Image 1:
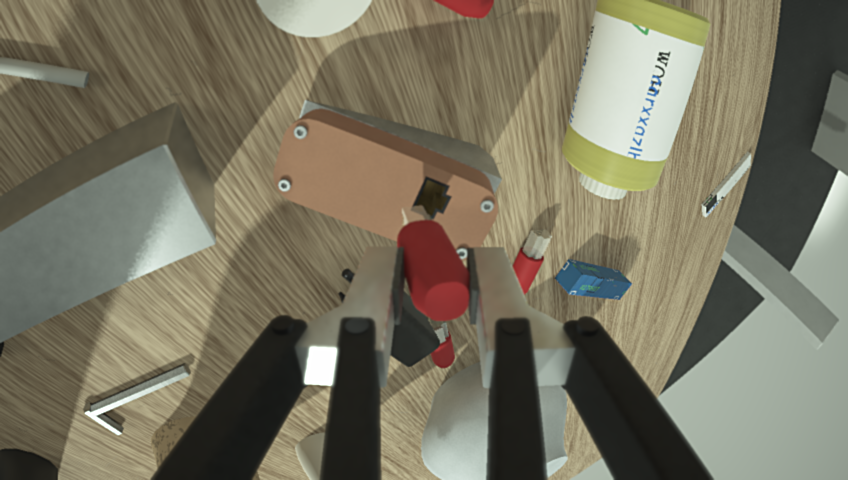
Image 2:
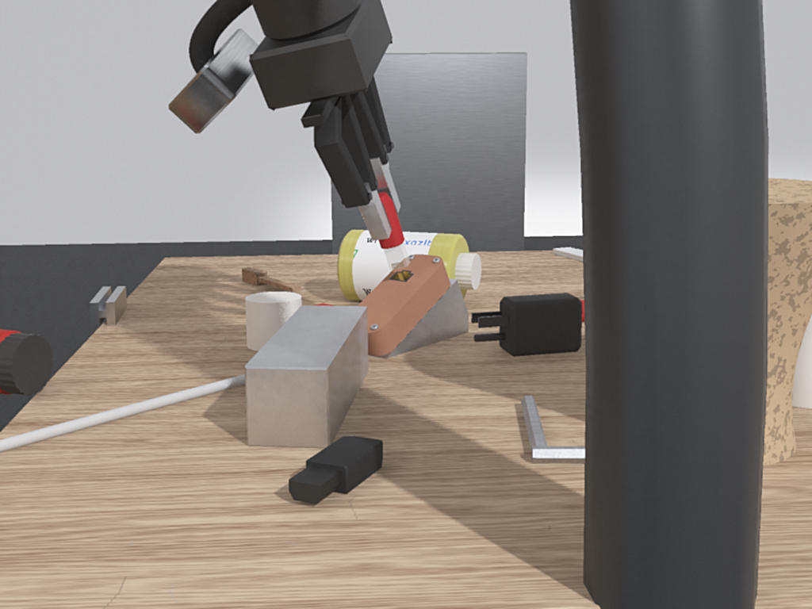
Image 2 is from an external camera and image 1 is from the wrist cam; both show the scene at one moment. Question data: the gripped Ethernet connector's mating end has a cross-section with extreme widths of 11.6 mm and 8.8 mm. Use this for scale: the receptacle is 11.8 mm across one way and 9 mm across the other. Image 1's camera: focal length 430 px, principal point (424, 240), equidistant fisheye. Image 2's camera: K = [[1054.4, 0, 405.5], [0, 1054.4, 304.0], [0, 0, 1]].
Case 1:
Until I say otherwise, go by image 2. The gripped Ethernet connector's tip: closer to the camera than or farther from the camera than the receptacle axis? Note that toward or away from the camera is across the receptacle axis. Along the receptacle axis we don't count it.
Closer
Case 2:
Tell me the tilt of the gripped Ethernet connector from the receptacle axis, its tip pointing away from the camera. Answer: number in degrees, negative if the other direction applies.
-13
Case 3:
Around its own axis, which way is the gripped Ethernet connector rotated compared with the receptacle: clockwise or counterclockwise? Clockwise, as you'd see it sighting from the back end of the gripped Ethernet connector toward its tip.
Counterclockwise
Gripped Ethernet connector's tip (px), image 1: (412, 222)
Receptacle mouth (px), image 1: (429, 198)
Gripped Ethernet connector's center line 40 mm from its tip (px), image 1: (440, 286)
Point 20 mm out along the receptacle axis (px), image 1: (429, 224)
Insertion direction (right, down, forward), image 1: [0.02, -0.48, 0.88]
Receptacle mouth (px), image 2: (401, 276)
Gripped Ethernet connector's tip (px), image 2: (400, 266)
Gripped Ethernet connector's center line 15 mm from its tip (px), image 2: (393, 244)
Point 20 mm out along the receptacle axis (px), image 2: (391, 250)
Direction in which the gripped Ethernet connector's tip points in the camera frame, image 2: [0.29, 0.89, 0.34]
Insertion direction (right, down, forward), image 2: [0.30, 0.79, 0.54]
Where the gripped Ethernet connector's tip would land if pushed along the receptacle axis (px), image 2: (405, 281)
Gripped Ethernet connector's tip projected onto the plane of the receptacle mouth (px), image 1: (414, 208)
